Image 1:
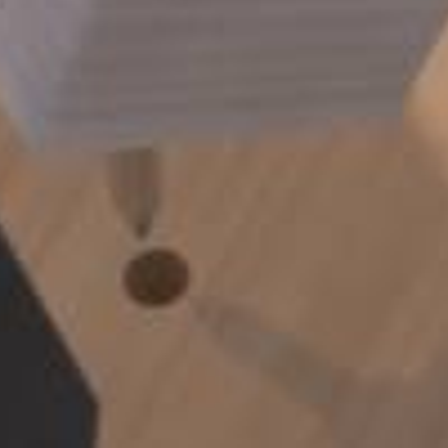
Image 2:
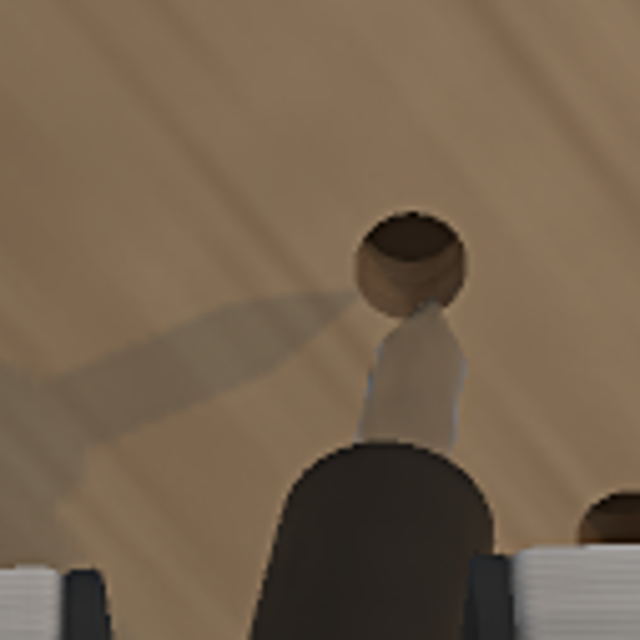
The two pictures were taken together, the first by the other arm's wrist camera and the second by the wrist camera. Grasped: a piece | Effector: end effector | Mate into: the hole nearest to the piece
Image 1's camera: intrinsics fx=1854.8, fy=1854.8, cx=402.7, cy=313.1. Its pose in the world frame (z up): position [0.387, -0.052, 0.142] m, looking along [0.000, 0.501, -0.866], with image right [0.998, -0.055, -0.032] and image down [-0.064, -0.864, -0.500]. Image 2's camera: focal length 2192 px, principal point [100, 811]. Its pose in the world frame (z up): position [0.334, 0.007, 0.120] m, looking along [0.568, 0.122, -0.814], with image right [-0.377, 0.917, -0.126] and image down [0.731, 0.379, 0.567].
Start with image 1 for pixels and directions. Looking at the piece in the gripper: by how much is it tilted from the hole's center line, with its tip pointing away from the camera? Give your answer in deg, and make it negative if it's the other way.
4
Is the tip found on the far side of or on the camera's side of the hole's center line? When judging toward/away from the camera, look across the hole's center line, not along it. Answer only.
Far side
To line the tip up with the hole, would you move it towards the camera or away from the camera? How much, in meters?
Towards, 0.0010 m
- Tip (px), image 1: [141, 236]
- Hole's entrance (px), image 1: [156, 277]
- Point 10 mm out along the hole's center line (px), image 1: [136, 206]
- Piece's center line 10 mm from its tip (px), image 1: [134, 164]
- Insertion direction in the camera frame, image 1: [0.03, 0.50, 0.87]
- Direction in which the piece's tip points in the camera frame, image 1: [-0.08, 0.47, 0.88]
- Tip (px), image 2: [431, 303]
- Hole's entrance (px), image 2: [410, 267]
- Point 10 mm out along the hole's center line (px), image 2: [407, 351]
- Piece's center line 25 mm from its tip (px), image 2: [371, 613]
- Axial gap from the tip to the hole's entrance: 0.0047 m
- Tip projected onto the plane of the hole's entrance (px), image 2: [431, 266]
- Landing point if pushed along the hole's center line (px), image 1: [150, 268]
